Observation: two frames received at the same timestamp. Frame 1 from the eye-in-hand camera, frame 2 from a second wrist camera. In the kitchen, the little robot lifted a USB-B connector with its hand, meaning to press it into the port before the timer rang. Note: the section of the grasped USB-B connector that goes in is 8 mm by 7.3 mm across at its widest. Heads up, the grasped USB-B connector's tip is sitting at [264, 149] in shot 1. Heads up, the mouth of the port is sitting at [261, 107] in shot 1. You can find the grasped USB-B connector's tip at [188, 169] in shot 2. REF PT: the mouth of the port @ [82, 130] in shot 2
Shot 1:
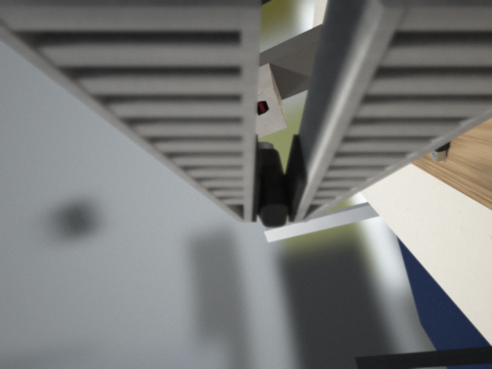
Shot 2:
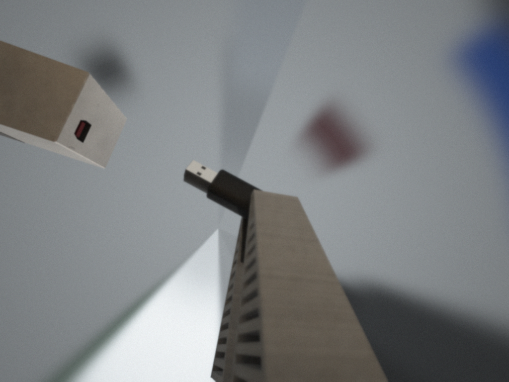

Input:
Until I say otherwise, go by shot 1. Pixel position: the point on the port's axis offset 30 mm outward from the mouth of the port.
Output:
[264, 134]

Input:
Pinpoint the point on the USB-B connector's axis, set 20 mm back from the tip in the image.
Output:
[267, 170]

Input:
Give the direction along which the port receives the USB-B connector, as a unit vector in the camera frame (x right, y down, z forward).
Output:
[0.00, -0.70, 0.72]

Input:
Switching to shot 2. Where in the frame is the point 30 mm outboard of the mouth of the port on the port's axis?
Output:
[155, 155]

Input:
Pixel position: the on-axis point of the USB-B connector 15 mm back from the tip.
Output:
[220, 186]

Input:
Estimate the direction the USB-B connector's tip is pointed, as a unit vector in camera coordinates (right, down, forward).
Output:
[-0.88, -0.47, 0.02]

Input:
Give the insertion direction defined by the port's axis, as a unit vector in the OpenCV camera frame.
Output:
[-0.94, -0.32, -0.09]

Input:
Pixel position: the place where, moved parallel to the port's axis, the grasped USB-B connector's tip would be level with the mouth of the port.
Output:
[81, 133]

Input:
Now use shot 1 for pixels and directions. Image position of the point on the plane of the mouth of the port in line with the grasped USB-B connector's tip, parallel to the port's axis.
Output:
[261, 105]

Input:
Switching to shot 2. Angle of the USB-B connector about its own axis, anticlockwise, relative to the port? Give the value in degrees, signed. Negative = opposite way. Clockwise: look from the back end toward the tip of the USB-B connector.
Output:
-24

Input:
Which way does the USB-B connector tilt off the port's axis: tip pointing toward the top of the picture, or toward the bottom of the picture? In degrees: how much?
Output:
10° up

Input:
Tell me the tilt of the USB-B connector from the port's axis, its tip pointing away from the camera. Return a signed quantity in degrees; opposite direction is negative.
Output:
7

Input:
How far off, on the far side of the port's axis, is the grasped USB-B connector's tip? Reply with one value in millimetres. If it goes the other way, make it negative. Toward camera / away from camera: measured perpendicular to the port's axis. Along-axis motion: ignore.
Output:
0

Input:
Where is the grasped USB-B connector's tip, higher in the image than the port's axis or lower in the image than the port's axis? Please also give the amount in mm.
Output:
1 mm lower

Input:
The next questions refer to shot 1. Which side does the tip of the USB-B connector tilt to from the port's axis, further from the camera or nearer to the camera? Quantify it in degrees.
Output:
12° further

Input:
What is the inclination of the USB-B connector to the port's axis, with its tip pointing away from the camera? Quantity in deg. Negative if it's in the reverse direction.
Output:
12
